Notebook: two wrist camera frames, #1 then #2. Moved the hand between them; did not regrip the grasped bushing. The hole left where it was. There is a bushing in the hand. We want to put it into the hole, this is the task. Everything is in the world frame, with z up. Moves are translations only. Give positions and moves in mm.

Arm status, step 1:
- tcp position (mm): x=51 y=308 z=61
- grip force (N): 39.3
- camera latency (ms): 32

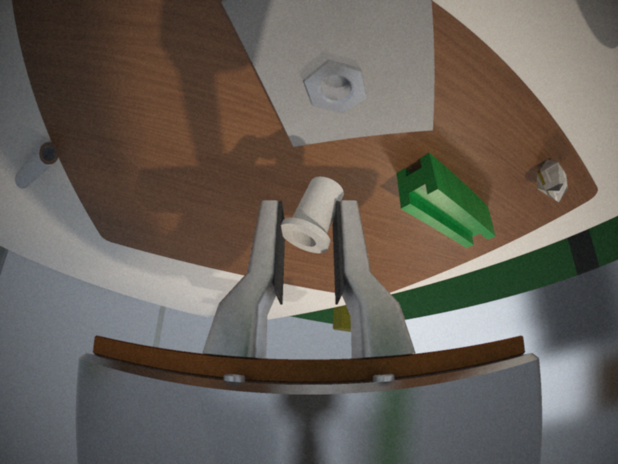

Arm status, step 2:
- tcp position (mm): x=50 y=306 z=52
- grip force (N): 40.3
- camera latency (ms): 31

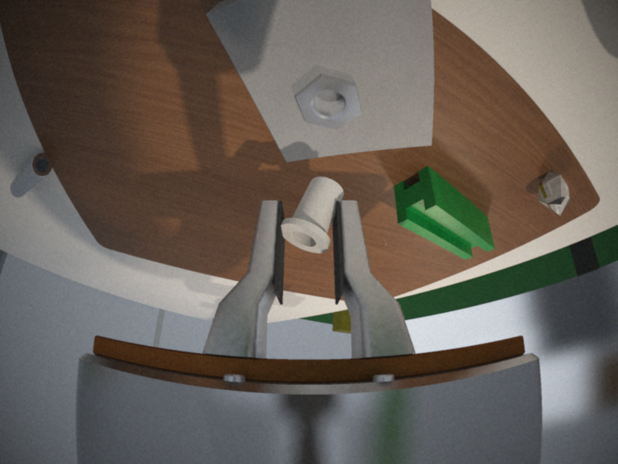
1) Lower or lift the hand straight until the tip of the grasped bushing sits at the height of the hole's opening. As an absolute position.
x=50 y=306 z=23
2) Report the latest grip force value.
40.3 N
